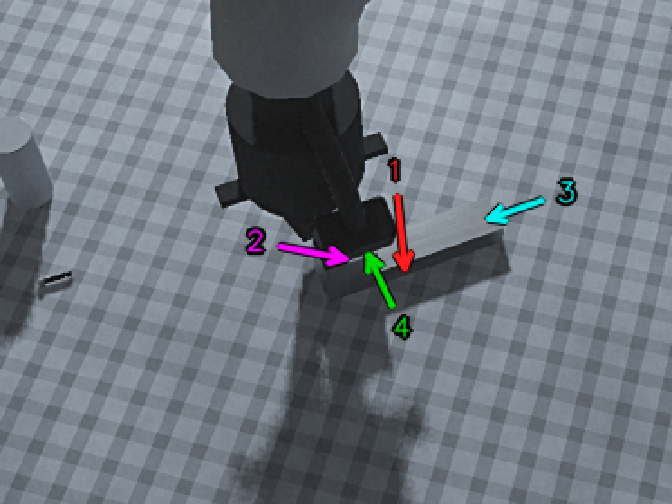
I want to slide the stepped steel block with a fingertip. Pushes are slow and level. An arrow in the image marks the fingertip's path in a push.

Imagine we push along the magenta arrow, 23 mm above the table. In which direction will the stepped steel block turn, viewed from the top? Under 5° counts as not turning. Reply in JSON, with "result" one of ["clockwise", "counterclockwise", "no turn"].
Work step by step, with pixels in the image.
The push goes from [280, 246] to [344, 258].
In the image, it goes mostly right.
The center of mass is at [390, 250]. Projected to the push's height, it's at [389, 241].
The push's line passes below the center of mass.
Pushing right, below the center of mass, turns it counterclockwise.
Answer: {"result": "counterclockwise"}
